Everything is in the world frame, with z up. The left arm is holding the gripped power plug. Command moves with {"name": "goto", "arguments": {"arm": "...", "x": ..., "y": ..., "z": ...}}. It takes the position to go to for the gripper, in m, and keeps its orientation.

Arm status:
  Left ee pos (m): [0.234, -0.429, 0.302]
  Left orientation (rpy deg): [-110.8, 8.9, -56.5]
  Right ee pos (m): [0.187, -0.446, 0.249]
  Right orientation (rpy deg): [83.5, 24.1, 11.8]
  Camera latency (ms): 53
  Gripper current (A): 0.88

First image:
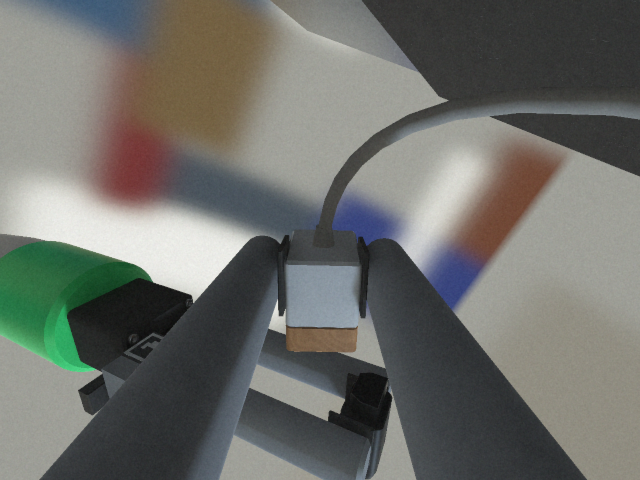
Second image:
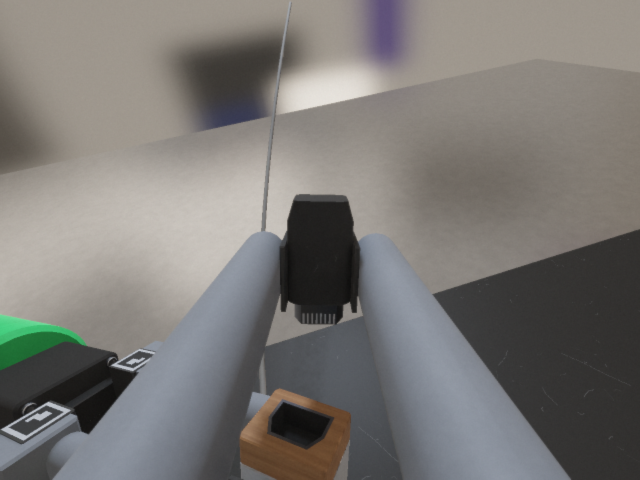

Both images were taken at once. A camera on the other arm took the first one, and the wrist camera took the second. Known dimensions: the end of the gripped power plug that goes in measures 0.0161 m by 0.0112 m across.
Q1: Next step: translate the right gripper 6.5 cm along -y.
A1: {"name": "goto", "arguments": {"arm": "right", "x": 0.187, "y": -0.511, "z": 0.249}}
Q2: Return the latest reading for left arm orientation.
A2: [-110.8, 8.9, -56.5]
